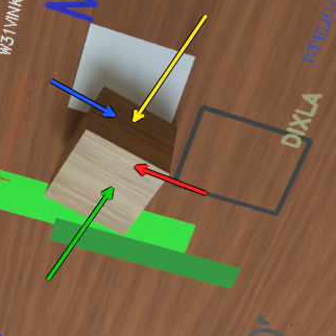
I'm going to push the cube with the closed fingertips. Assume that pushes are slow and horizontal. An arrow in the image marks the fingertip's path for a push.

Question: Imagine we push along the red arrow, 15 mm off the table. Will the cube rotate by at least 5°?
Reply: No
